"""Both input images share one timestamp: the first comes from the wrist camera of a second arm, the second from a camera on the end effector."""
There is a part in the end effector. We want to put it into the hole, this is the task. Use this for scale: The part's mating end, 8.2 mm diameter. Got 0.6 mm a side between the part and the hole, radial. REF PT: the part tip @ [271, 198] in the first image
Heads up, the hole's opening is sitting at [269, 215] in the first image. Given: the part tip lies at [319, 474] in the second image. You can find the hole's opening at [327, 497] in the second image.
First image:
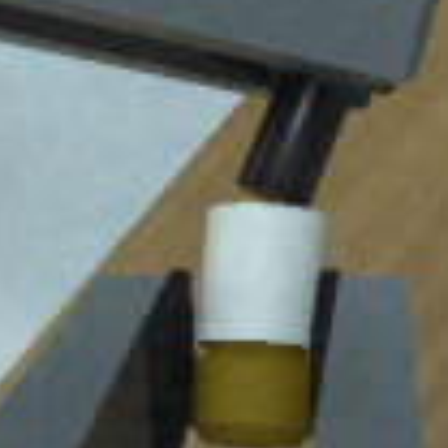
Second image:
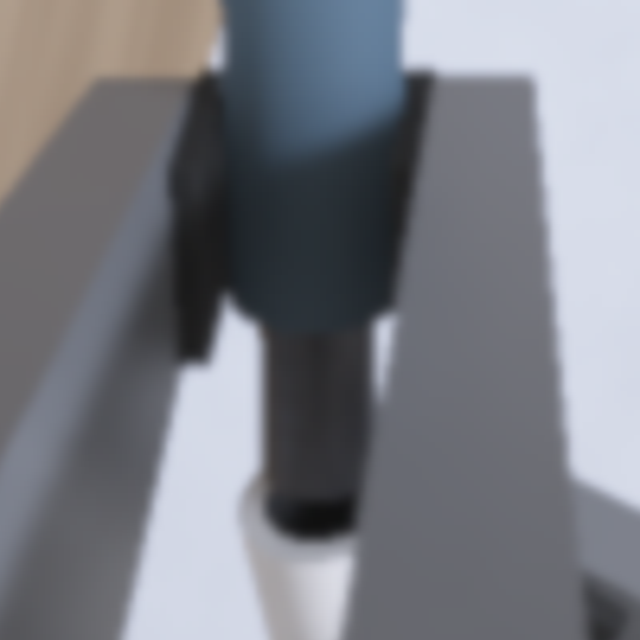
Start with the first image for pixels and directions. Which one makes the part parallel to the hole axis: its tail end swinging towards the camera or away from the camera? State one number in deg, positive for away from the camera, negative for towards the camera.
3
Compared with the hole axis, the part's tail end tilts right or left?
Right
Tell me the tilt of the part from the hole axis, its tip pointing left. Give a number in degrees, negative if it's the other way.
17
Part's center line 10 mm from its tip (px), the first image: [306, 111]
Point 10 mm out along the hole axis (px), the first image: [276, 123]
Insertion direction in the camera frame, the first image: [-0.06, 0.97, -0.23]
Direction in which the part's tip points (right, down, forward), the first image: [-0.36, 0.91, -0.19]
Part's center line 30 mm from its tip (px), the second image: [313, 61]
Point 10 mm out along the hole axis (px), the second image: [302, 386]
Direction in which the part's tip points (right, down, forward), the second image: [-0.01, 0.97, 0.23]
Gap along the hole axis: 2.0 mm
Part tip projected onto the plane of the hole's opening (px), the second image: [324, 495]
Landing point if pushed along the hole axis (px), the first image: [270, 216]
